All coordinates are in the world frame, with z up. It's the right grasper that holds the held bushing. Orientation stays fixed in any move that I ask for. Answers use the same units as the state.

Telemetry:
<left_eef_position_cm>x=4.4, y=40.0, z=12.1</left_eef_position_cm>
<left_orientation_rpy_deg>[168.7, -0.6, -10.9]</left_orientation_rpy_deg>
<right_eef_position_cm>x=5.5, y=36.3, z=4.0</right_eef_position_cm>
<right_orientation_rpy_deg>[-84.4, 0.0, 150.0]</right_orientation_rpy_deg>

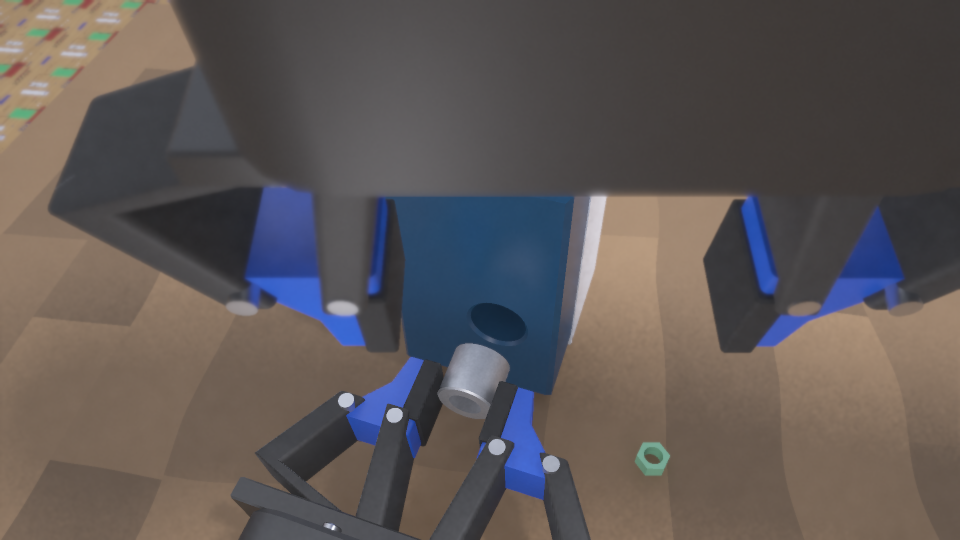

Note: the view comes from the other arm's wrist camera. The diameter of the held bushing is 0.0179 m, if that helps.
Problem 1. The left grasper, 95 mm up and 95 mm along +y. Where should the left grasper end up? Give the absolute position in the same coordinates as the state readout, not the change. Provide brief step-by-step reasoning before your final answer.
Now at x=4.4, y=40.0, z=12.1
Move by x=0.0, y=9.5, z=9.5
x: 4.4 + 0.0 = 4.4
y: 40.0 + 9.5 = 49.5
z: 12.1 + 9.5 = 21.6
Answer: x=4.4, y=49.5, z=21.6
